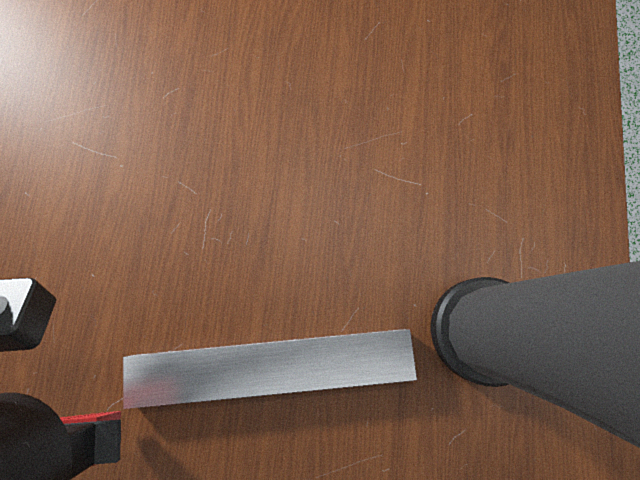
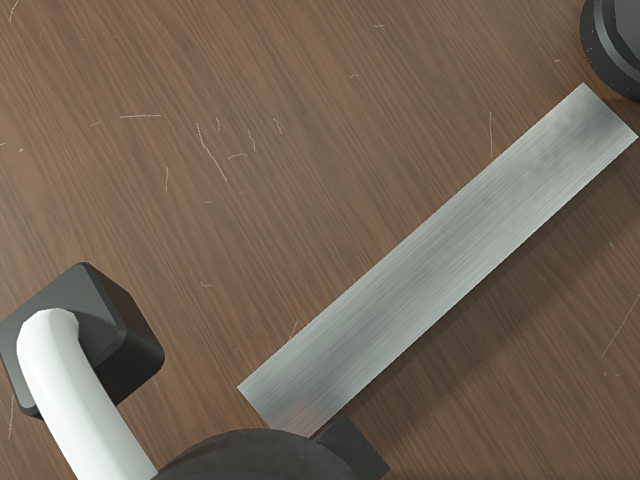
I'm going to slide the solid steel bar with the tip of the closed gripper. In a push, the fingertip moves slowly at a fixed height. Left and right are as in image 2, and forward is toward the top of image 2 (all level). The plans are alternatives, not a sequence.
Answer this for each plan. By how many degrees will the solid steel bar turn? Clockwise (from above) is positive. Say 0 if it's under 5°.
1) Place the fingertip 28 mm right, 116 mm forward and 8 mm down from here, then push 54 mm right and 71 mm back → -31
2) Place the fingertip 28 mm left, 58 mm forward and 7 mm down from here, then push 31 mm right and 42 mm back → -14
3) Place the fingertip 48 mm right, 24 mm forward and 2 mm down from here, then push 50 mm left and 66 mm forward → 28
